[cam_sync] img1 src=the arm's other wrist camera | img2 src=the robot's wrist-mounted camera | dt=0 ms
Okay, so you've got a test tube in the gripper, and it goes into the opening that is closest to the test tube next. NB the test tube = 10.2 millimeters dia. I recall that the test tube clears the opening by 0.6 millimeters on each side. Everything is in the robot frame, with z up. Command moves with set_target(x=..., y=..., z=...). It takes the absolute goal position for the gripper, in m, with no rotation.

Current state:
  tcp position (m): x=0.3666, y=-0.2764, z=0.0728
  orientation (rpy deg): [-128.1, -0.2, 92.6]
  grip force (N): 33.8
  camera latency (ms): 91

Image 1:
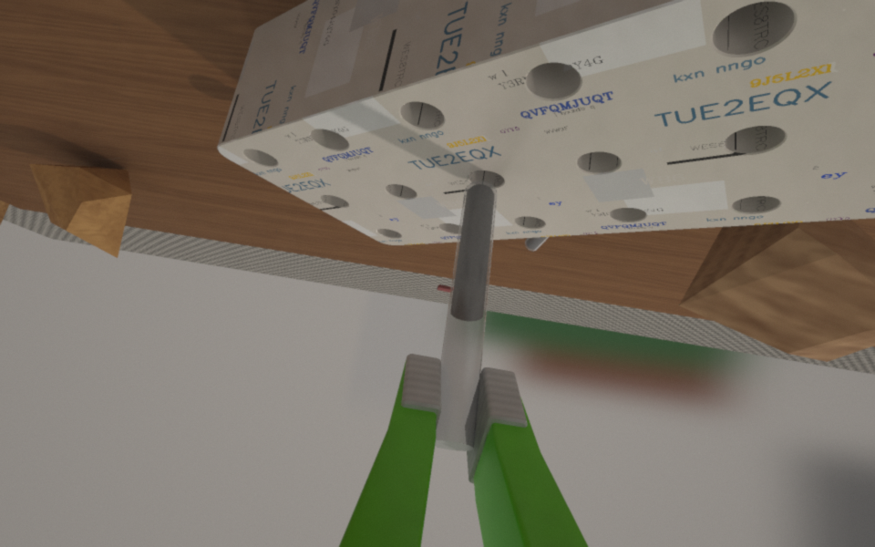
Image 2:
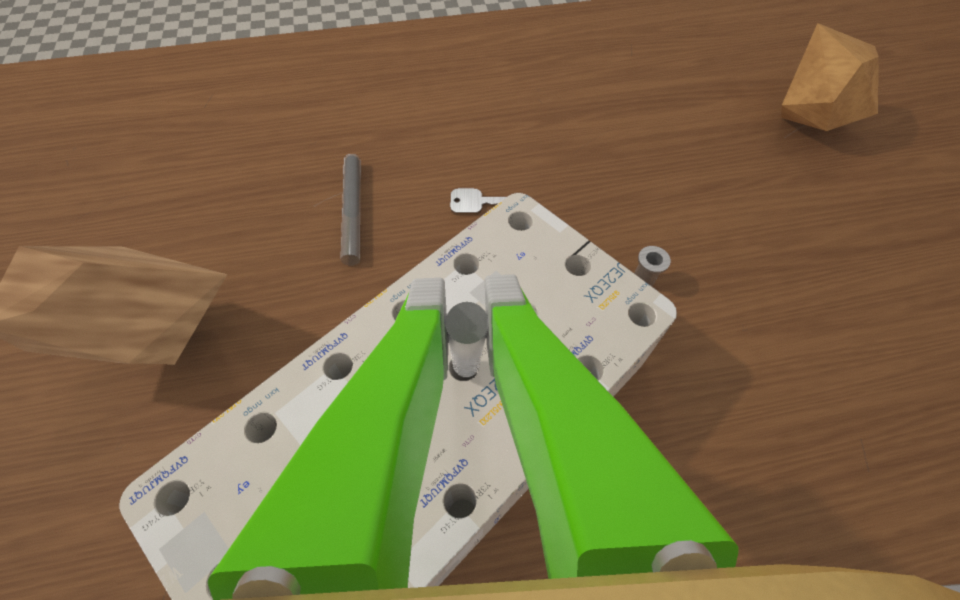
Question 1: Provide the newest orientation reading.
[-128.1, -0.2, 92.6]

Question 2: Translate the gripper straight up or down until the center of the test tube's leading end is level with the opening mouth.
set_target(x=0.3666, y=-0.2764, z=0.0684)
